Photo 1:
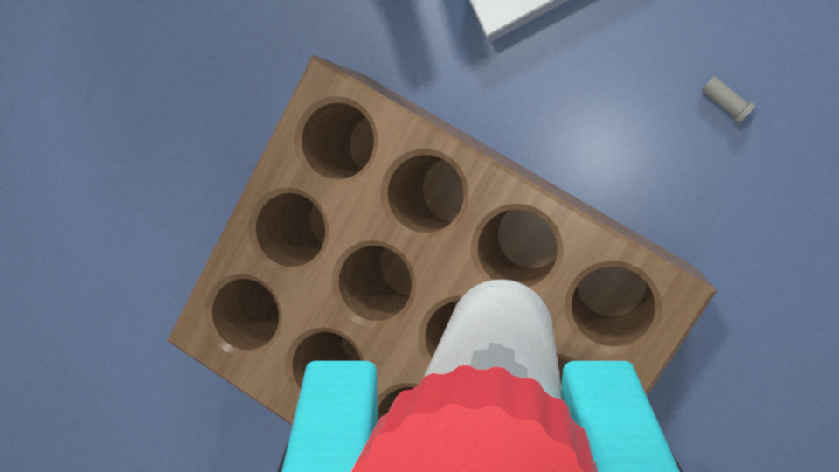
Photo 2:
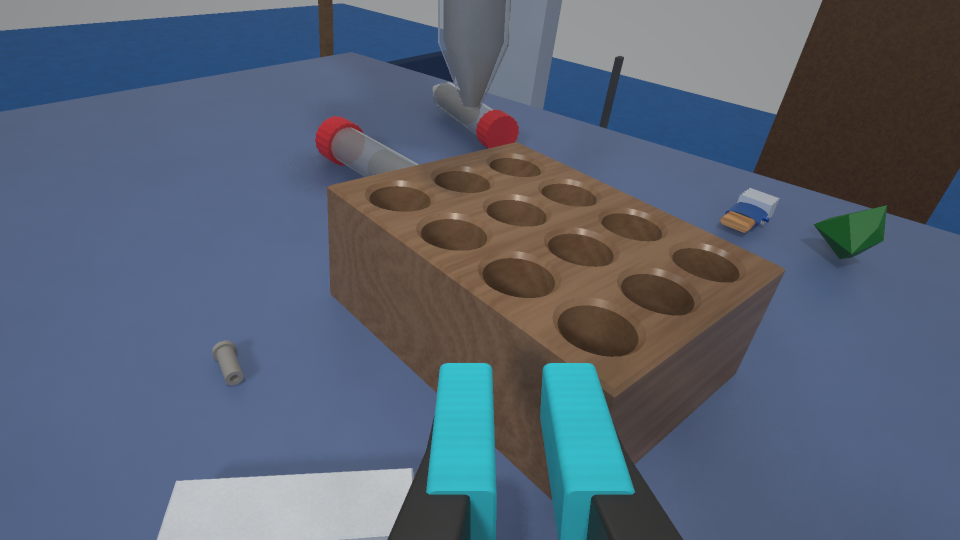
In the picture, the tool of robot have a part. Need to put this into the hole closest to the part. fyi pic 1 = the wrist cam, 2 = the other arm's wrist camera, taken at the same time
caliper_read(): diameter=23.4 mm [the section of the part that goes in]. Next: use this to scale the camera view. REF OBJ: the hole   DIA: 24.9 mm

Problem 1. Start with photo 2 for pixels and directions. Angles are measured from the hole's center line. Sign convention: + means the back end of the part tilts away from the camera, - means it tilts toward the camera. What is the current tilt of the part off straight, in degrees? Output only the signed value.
+3

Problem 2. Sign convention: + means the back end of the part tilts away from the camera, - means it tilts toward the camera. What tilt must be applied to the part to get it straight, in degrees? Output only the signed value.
-3

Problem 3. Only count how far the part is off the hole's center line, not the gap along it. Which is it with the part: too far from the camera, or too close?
Too far from the camera, 11 mm.

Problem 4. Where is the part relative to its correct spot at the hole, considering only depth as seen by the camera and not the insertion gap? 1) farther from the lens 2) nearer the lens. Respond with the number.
1

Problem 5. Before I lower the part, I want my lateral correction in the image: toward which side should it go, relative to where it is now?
The left.

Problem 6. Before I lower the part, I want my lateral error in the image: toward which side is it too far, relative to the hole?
The right.

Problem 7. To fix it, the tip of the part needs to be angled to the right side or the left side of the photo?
It needs to be angled to the left side.
